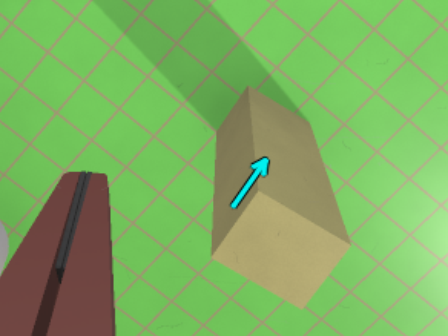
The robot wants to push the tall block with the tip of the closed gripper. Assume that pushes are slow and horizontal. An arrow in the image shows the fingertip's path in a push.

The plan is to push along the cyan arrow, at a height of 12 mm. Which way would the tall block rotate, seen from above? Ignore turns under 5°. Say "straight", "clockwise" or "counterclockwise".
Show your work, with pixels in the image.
The push goes from (233, 205) to (265, 160).
In the image, it goes mostly up.
The center of mass is at (270, 176). Projected to the push's height, it's at (264, 136).
The push's line passes right of the center of mass.
Pushing up, right of the center of mass, turns it counterclockwise.
Answer: counterclockwise
